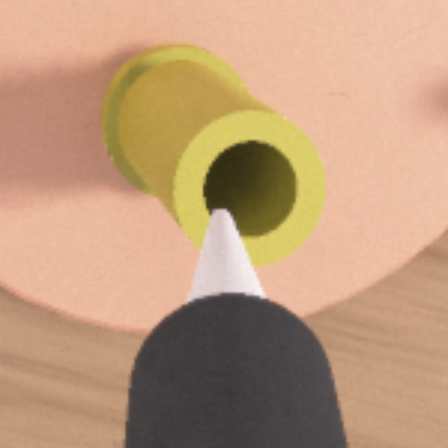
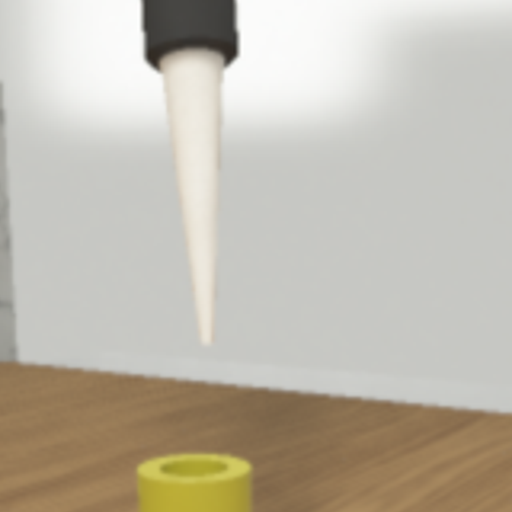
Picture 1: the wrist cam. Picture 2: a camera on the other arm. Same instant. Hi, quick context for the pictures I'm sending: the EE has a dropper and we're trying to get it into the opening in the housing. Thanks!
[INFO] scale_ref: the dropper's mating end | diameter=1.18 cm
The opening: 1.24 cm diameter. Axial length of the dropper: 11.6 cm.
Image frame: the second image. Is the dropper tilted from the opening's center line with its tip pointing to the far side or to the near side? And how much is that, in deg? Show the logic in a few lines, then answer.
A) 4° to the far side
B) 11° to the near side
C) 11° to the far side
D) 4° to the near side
If it were straight, the dropper would be seen about 83° from end-on
It's seen about 94° from end-on
Its rear end leans 94 - 83 = 11° to the far side, so its tip points to the near side
Answer: B
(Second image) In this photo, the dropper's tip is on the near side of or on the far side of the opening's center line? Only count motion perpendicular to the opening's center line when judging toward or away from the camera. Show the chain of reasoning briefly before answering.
The second image: tip at [207, 343], opening at [194, 467]
The first image: tip at [220, 218], opening at [250, 189]
Let g be the gap along the axis, d the offset away from the second image's camera, and s the offset to the right in the second image
s ≈ 2.8 mm
In the second image it looks 22.3 mm out along the axis: 0.97 g + 0.25 d = 22.3
In the first image it looks 4.8 mm across the axis (down is positive): 0.84 d - 0.54 s = 4.8
Solving: g = 21.1 mm, d = 7.5 mm
Answer: far side
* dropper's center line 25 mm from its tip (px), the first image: [225, 289]
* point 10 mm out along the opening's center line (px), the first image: [267, 205]
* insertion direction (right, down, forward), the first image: [-0.18, 0.05, 0.98]
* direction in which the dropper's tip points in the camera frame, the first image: [-0.01, -0.03, 1.00]
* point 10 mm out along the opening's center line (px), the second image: [192, 412]
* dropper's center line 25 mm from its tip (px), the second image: [199, 207]
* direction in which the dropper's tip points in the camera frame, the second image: [0.05, 1.00, -0.03]
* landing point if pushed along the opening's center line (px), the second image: [209, 457]
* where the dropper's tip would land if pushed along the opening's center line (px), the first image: [189, 183]
